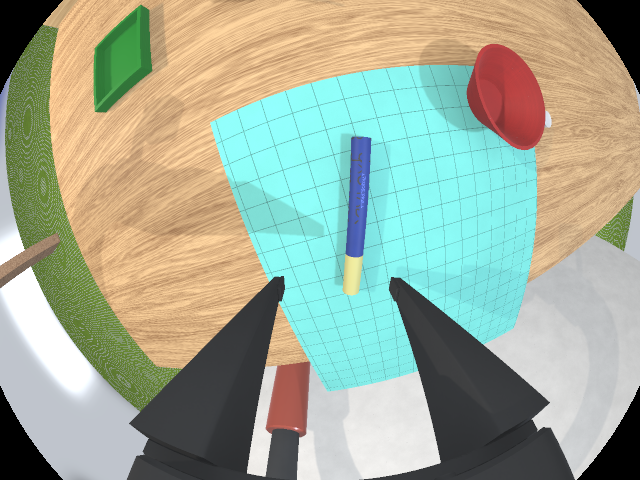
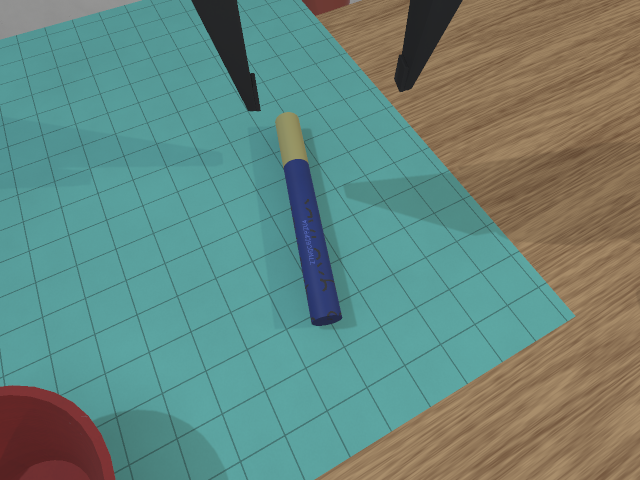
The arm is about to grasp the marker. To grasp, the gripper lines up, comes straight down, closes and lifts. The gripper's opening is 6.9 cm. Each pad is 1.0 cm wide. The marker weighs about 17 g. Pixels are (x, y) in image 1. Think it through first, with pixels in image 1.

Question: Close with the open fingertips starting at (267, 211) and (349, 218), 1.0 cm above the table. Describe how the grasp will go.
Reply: Way in: a finger hits the marker at (356, 216).
Answer: A finger hits the marker on the way in.
